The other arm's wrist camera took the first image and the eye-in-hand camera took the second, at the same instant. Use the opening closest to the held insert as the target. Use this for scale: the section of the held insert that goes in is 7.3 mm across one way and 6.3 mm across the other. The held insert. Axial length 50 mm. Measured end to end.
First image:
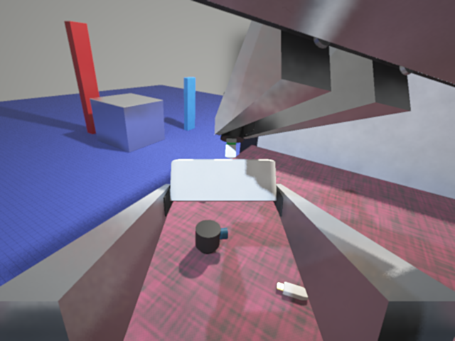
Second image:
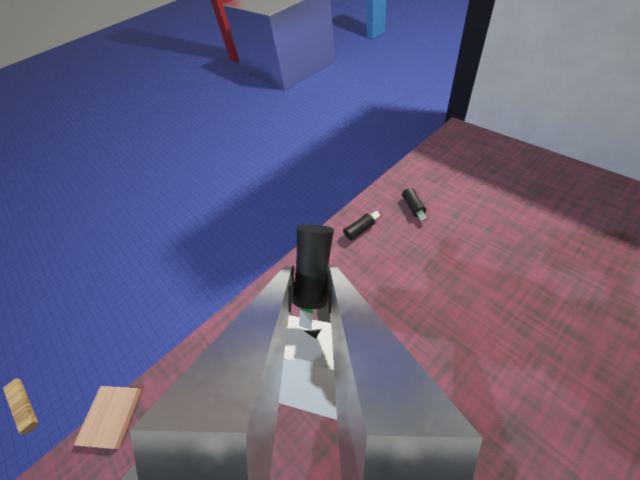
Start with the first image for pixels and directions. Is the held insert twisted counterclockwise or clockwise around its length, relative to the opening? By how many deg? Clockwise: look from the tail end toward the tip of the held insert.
counterclockwise, 20 degrees

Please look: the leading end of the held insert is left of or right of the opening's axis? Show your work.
Tip at [230, 157], opening at [233, 165]
Gap along the axis ≈ 5.3 mm
Pushed straight in, it lands at [230, 164]
Its miss has a component of 2.3 px left
Scale that way ≈ 1.38 px/mm
Offset = 2.3 / 1.38 = 1.7 mm
Answer: left

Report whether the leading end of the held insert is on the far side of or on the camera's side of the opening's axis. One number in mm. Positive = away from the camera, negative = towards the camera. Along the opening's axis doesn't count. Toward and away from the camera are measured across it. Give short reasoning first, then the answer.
The first image: tip at [230, 157], opening at [233, 165]
The second image: tip at [307, 326], opening at [313, 332]
Let g be the gap along the axis, d the offset away from the first image's camera, and s the offset to the right in the first image
s ≈ -1.6 mm
In the first image it looks 6.0 mm out along the axis: 0.98 g - 0.18 d = 6.0
In the second image it looks 2.8 mm out along the axis: 0.85 g + 0.48 d - 0.2 s = 2.8
Solving: g = 5.3 mm, d = -4.3 mm
Answer: -4.3
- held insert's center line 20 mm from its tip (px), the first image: [232, 131]
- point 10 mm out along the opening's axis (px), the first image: [233, 152]
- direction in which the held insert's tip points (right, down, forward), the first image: [-0.07, 0.98, -0.21]
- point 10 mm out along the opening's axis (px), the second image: [313, 314]
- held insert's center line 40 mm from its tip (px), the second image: [313, 249]
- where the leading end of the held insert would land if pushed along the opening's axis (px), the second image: [307, 336]
